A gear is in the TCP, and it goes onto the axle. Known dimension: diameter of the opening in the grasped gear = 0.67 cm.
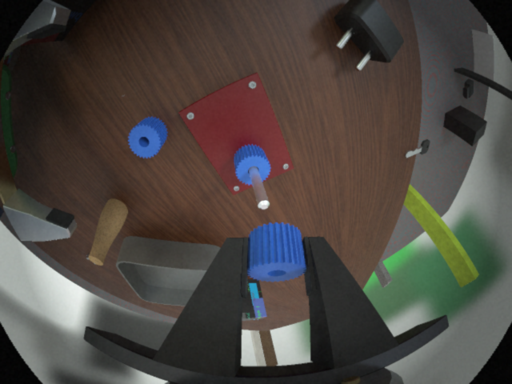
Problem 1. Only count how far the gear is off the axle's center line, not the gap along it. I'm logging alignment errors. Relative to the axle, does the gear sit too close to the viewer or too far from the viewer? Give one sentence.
It sits too far from the viewer.
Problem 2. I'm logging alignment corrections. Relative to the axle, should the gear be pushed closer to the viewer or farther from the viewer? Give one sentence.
It should be pushed closer to the viewer.
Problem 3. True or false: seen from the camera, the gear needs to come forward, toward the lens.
True
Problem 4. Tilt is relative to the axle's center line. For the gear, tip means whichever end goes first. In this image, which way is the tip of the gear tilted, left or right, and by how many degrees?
Right, 11 degrees
